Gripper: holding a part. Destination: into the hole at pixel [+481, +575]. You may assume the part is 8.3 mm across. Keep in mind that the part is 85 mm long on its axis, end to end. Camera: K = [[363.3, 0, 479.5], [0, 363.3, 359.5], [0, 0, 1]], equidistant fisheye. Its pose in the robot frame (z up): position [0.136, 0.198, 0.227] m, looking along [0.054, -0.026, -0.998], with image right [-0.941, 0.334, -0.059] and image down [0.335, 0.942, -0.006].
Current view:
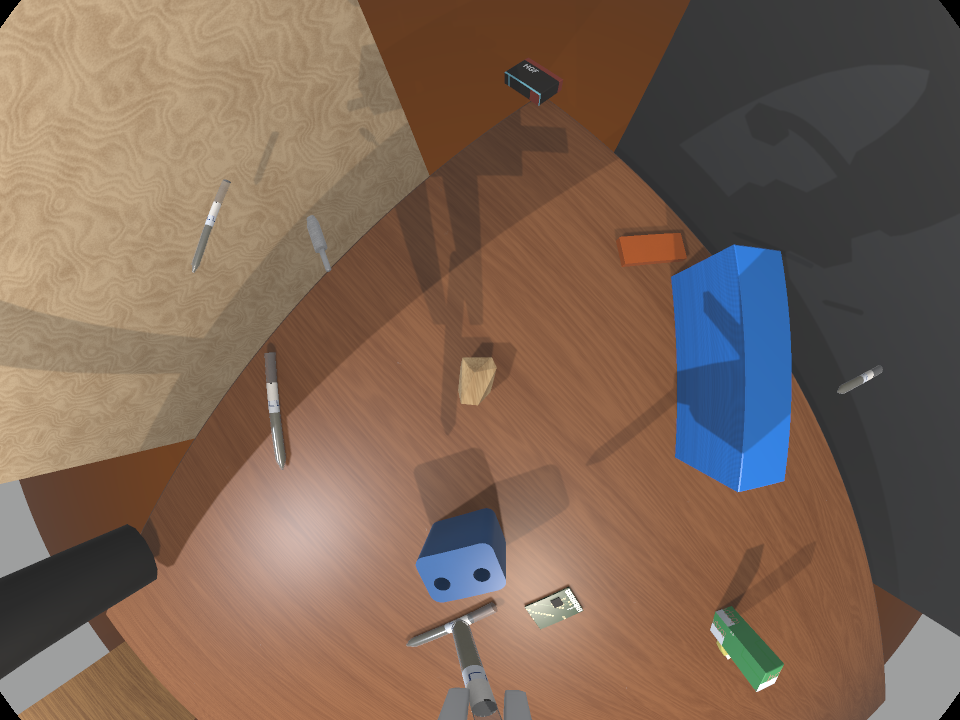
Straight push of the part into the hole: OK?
No. Swing the part's back end 12° to the left and 11° further from the camera, pivoting on its tip. Shift the part 0.0084 m to the right and 0.0040 m nearer to the camera. Then slide it straight in.
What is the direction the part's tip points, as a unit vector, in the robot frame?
[0.28, 0.08, -0.96]
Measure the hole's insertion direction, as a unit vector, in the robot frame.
[0.00, 0.00, -1.00]
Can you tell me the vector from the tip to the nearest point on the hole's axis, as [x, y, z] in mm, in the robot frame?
[-9.3, 0.1, 0.0]
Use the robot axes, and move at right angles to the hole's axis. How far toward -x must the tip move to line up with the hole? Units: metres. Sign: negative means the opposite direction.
0.0093
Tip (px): (458, 620)
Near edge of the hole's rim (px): (482, 568)
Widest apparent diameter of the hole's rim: 17 px
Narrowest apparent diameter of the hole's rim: 14 px
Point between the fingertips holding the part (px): (487, 694)
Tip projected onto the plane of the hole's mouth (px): (466, 578)
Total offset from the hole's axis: 0.0093 m
